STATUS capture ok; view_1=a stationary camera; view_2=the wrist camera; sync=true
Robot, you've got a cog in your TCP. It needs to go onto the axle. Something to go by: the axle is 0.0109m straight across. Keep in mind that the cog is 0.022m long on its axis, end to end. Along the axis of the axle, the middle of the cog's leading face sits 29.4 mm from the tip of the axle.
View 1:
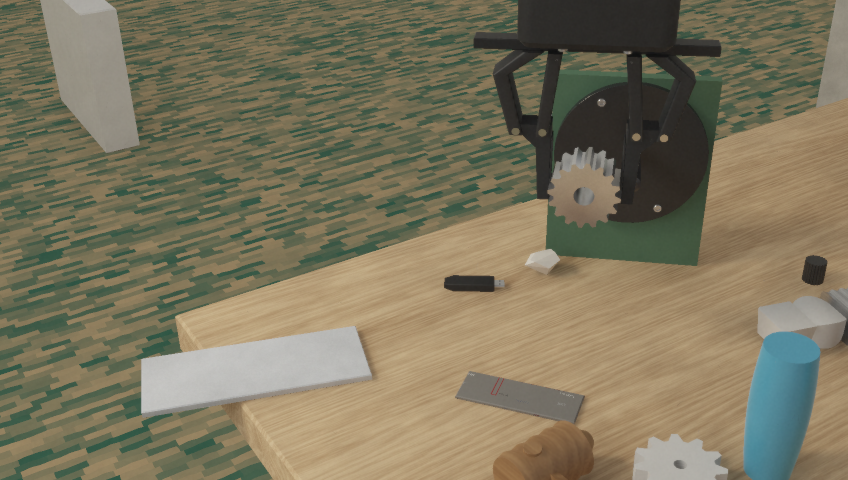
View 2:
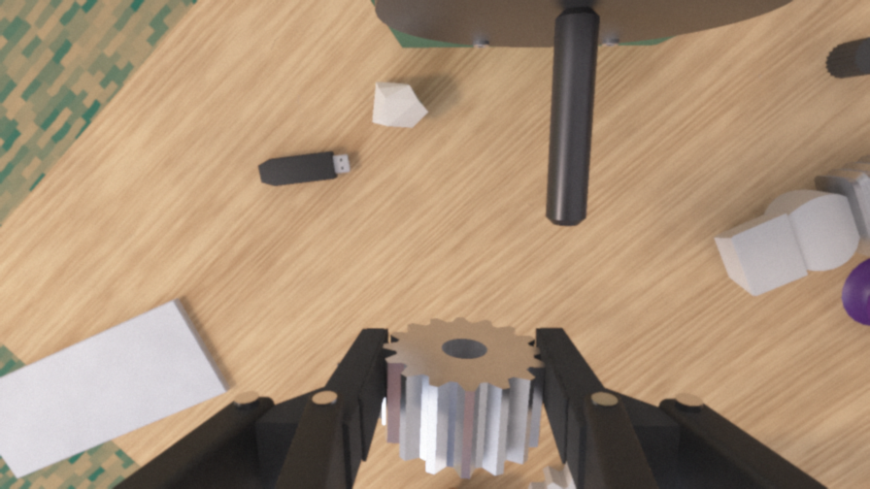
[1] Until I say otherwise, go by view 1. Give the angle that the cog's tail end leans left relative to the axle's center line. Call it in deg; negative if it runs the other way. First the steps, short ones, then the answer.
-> Leading end at (586,178)
20 mm back along its center line: (584,194)
If it were straight, that would be at (585,194)
The difference has a component of 1.2 px left
At about 1.77 px/mm, that's 1.2 / 1.77 = 0.7 mm
Its tail end leans asin(0.7 / 20) = 2° that way, so its leading end points right
Answer: +2
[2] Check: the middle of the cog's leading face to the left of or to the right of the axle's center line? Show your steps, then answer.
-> Leading end at (586,178), axle at (631,185)
Gap along the axis ≈ 29.4 mm
Pushed straight on, it lands at (588,157)
Its miss has a component of 44.5 px left
Scale that way ≈ 1.65 px/mm
Offset = 44.5 / 1.65 = 27.0 mm
Answer: left
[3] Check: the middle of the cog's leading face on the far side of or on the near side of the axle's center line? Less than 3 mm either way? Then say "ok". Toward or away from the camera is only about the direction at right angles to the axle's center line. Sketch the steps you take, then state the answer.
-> View 1: leading end at (586,178), axle at (631,185)
View 2: leading end at (464,348), axle at (565,224)
Let g be the gap along the axis, d the offset away from view 1's camera, and s the offset to the right in view 1
s ≈ -26.9 mm
In view 1 it looks -4.3 mm out along the axis: 0.45 g + 0.89 d + 0.04 s = -4.3
In view 2 it looks 33.0 mm out along the axis: 0.98 g - 0.17 d - 0.03 s = 33.0
Solving: g = 29.6 mm, d = -18.6 mm
Answer: near side
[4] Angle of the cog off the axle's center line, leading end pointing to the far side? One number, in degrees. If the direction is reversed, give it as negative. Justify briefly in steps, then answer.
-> If it were straight, the cog would be seen about 26° from end-on
It's seen about 27° from end-on
Its tail end leans 27 - 26 = 1° to the far side, so its leading end points to the near side
Answer: -1
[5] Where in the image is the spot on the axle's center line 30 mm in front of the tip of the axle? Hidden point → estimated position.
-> (631,208)
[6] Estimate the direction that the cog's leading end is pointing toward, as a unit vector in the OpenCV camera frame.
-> [0.21, -0.50, 0.84]
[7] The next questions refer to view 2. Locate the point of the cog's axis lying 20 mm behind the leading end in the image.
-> (460,417)
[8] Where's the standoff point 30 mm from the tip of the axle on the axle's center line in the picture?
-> (559,326)
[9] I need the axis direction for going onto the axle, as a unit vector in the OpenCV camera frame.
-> [0.00, -0.97, -0.22]
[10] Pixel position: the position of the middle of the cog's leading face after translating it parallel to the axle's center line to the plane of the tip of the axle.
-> (465,236)
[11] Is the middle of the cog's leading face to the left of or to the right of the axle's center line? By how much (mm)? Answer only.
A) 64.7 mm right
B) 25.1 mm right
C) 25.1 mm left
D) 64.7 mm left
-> C
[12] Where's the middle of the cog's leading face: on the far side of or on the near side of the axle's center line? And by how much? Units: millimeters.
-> near side, 20.5 mm
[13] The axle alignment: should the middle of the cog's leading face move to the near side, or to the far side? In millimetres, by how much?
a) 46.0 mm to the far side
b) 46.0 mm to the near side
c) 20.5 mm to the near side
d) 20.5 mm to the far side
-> d
